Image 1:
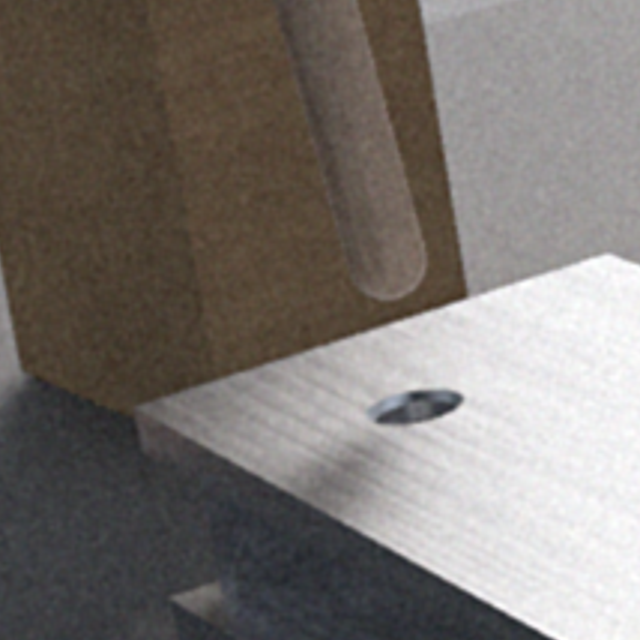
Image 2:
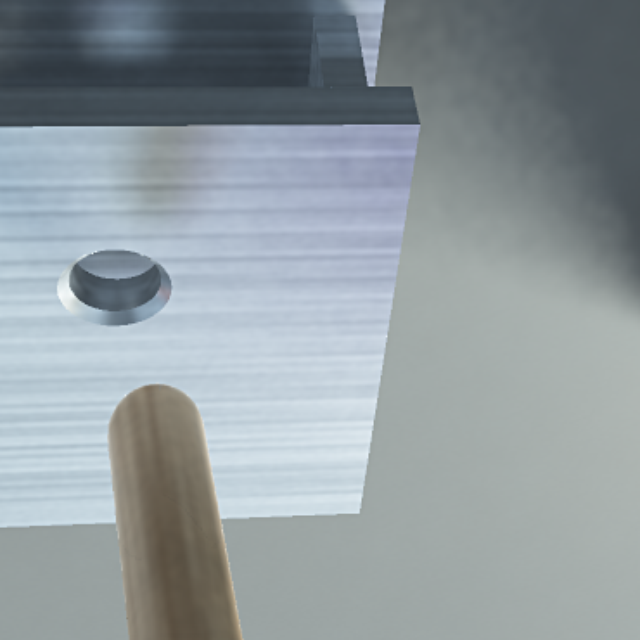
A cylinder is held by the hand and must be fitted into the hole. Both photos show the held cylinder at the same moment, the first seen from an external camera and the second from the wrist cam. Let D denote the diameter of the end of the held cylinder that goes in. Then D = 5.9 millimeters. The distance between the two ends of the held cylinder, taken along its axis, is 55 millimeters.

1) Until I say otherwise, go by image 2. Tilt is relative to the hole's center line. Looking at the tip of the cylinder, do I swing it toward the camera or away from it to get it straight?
Toward
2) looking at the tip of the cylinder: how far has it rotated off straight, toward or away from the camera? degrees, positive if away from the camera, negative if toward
+3.5°
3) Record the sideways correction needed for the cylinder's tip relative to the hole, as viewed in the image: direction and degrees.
Right, 7.0°
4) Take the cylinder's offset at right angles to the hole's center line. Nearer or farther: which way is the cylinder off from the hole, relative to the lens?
Farther
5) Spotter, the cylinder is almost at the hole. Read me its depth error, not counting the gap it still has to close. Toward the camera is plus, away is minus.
-1 mm
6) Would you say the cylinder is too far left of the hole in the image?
No
